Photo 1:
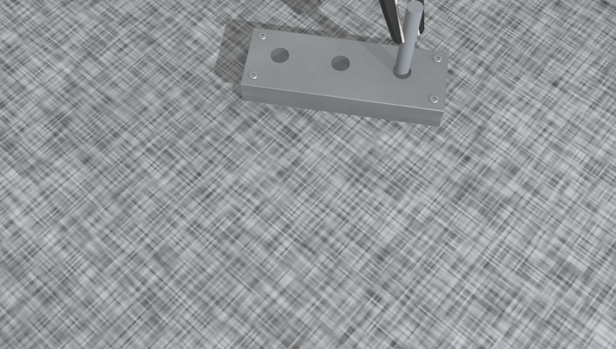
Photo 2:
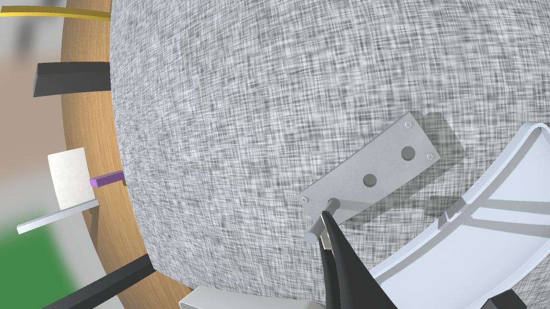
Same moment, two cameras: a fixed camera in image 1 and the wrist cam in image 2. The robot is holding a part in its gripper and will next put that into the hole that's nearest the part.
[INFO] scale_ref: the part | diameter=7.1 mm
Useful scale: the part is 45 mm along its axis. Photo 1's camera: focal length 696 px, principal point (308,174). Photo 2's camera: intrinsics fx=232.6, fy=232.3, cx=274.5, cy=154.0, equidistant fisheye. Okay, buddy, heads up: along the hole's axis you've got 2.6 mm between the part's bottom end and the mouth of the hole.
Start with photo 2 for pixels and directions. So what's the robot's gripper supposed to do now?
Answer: It's lined up and straight, so push it straight in.
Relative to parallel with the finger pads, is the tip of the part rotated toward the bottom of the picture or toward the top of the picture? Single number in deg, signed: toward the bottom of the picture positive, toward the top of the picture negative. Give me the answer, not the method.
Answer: 0
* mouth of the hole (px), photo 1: (402,71)
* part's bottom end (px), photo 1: (401,68)
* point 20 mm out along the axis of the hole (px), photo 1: (407,46)
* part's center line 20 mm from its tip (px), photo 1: (407,43)
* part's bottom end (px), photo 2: (333,204)
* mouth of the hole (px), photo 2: (334,203)
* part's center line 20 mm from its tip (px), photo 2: (324,217)
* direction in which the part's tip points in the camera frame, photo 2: [0.47, -0.19, 0.86]
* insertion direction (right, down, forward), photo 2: [0.47, -0.19, 0.86]
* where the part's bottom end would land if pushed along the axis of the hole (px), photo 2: (334,203)
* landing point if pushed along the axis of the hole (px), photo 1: (401,71)
